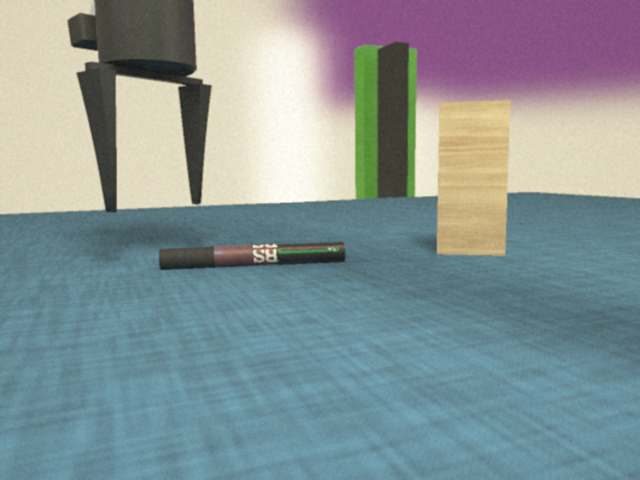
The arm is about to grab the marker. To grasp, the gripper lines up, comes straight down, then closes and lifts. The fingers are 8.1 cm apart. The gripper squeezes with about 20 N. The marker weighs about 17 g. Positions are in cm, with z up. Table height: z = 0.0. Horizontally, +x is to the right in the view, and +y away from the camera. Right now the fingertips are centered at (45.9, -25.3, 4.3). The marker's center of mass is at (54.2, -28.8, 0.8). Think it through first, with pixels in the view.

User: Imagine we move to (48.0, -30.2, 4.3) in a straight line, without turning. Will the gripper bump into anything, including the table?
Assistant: Path of the gripper's tip: (157, 208) to (165, 213)
Height above the table: 4.3 cm to 4.3 cm
Nothing is in the way.
Answer: No.
